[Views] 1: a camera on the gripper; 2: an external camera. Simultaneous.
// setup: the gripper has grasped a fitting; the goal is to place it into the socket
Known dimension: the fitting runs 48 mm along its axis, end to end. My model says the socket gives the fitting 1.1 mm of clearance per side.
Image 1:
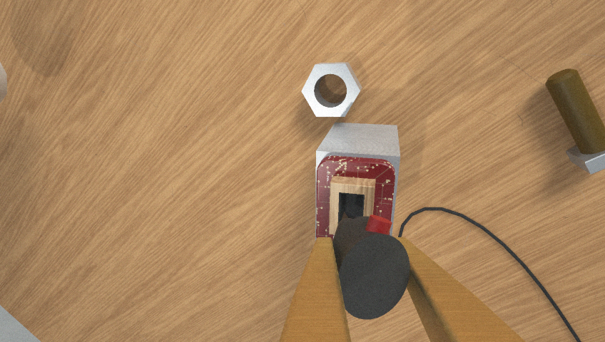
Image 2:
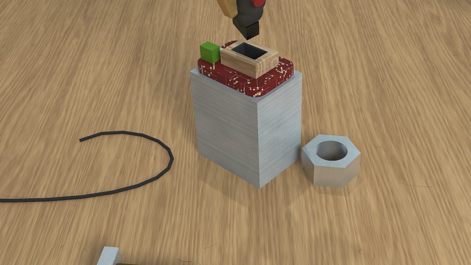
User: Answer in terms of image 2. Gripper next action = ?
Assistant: Swing the fitting's back end 21.3 degrees farther from the camera, pivoting on its tip. Turn it 16.4 degrees counterclockwise, as seen from its back end. Move the fitting 1.5 mm right and 1.5 mm closer to the camera. Then slide it straight in.
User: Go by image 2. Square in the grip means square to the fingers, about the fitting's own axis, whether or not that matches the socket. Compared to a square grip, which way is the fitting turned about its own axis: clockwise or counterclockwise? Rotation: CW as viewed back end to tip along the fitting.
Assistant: clockwise
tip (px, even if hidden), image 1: (347, 230)
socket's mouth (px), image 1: (350, 211)
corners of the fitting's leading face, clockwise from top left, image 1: (344, 211), (360, 216), (350, 248), (333, 243)
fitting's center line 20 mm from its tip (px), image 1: (355, 245)
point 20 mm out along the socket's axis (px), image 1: (345, 233)
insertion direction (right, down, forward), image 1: [0.24, -0.36, 0.90]
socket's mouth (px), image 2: (249, 50)
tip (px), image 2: (245, 29)
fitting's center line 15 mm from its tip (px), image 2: (245, 11)
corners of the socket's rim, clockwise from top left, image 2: (232, 49), (244, 42), (266, 51), (254, 59)
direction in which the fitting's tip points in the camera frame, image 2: [0.04, 0.53, 0.85]
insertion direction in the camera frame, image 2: [0.05, 0.80, 0.60]
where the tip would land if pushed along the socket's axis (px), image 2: (246, 49)
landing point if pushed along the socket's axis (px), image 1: (350, 215)
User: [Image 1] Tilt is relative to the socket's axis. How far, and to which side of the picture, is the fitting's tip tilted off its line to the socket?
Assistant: 12.9° to the left
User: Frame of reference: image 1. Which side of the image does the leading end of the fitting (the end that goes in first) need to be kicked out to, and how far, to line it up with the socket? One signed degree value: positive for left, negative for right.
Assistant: -12.9°
